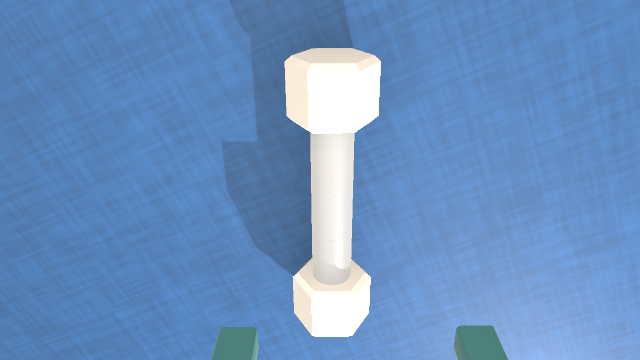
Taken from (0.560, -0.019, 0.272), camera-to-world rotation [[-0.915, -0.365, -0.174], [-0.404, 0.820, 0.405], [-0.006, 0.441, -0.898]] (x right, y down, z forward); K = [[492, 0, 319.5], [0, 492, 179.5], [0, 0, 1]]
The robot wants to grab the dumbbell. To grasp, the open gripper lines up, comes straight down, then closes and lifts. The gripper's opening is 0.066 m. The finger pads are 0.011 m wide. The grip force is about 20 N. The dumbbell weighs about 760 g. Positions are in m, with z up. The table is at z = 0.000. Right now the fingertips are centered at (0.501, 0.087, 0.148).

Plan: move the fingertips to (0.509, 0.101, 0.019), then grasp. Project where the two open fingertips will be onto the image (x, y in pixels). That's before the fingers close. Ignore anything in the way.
(263, 189) and (376, 188)

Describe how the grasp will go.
It's held firmly, and lifts cleanly.
